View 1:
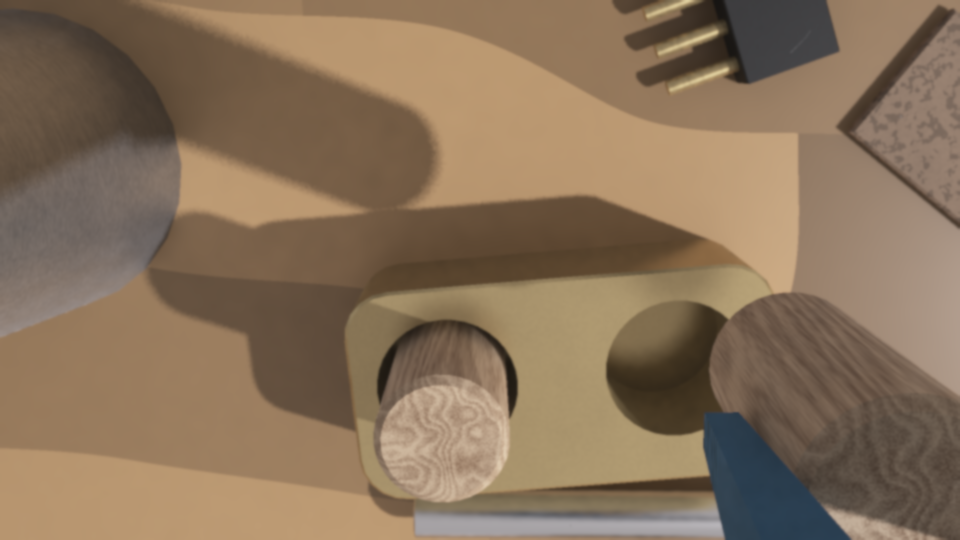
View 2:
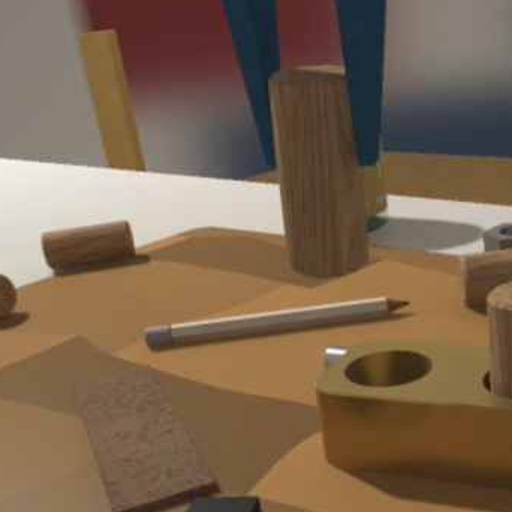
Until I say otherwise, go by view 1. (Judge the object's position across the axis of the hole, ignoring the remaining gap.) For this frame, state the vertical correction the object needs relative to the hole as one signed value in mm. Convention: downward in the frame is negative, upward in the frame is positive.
-13.9 mm
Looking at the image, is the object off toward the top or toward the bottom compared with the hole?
It's off toward the top of the image.
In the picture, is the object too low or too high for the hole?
It's too high in the picture.
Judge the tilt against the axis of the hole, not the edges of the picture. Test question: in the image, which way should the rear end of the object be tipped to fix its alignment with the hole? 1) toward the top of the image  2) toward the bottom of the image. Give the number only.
2
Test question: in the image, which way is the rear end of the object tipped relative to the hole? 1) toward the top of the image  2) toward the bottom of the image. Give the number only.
1
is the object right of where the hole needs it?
yes
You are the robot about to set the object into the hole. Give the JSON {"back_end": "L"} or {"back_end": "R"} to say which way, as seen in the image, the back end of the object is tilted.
{"back_end": "L"}
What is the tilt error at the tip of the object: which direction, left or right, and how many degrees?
Right, 4°
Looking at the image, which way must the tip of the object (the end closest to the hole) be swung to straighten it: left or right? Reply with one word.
left
